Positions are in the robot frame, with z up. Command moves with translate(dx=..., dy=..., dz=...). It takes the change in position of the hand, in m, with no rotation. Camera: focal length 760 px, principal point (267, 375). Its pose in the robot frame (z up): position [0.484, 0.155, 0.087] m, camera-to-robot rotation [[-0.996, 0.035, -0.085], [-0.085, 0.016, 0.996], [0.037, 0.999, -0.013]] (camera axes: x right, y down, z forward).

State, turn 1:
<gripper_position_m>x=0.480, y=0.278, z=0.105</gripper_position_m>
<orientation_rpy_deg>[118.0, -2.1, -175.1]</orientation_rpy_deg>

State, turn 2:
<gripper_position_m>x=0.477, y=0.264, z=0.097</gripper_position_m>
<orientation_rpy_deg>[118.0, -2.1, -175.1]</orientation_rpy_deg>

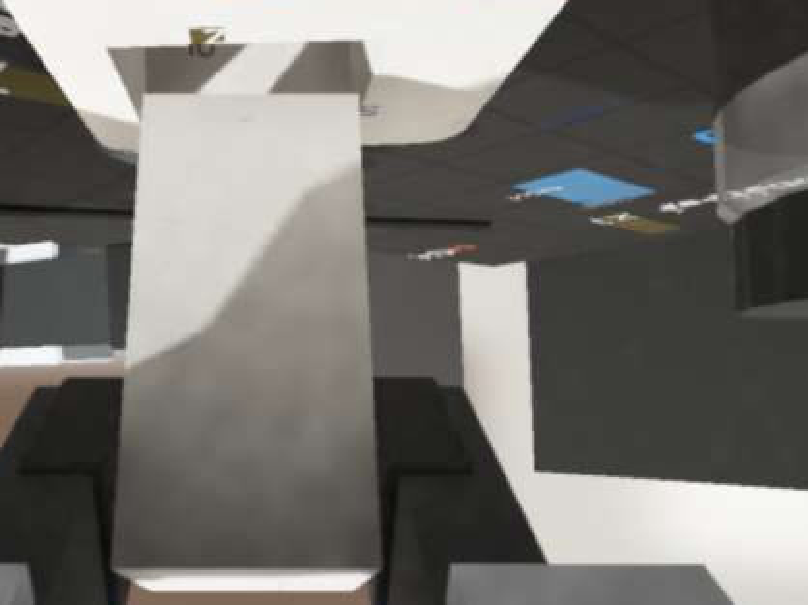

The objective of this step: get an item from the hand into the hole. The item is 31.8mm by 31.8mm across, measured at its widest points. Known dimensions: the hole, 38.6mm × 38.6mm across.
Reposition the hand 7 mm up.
translate(dx=0.000, dy=0.000, dz=0.007)
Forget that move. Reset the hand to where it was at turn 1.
translate(dx=0.003, dy=0.014, dz=0.008)
